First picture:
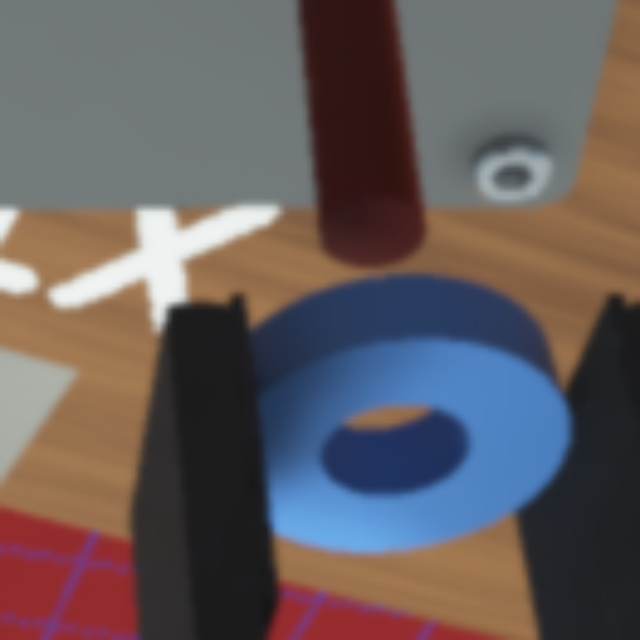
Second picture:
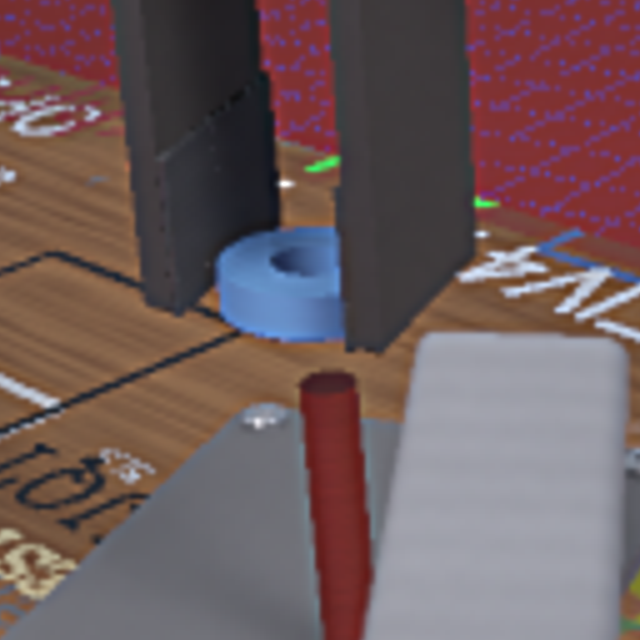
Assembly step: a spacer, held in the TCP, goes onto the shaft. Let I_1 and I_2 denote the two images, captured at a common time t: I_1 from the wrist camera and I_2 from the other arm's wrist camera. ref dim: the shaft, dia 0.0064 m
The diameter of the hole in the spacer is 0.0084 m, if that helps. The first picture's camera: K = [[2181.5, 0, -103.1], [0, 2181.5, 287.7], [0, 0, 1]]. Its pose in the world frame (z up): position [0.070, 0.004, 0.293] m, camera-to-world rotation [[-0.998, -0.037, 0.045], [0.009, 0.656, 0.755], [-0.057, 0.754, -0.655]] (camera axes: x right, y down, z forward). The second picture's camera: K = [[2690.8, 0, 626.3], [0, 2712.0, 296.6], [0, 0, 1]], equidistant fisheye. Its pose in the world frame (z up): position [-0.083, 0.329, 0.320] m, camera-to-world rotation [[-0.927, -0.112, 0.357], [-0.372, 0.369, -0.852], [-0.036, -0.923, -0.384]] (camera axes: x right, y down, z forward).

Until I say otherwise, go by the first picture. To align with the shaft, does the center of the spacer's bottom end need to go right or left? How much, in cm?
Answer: 0.05 cm right

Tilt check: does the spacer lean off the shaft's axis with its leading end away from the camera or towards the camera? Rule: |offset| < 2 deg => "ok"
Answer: ok

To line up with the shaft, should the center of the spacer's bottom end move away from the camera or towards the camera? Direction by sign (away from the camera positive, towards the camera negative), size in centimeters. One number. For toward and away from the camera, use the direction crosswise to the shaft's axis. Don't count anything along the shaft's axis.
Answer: -0.22

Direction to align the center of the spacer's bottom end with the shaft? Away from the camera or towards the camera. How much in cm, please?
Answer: 0.22 cm towards
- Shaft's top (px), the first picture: [372, 233]
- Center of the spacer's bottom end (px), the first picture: [381, 382]
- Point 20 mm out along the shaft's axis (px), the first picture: [404, 506]
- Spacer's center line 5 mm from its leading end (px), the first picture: [395, 450]
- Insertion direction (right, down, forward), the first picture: [0.06, -0.75, 0.65]
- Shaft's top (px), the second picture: [328, 382]
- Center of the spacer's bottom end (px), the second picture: [311, 306]
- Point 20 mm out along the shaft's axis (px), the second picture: [313, 205]
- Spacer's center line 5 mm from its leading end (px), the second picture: [310, 261]
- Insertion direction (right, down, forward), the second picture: [0.04, 0.92, 0.38]
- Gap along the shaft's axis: 0.97 cm
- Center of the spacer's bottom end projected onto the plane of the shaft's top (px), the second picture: [318, 390]
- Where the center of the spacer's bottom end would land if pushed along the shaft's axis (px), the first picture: [367, 258]

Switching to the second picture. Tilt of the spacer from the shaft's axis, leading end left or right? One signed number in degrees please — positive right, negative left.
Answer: -4

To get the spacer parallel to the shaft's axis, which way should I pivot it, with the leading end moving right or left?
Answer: Right
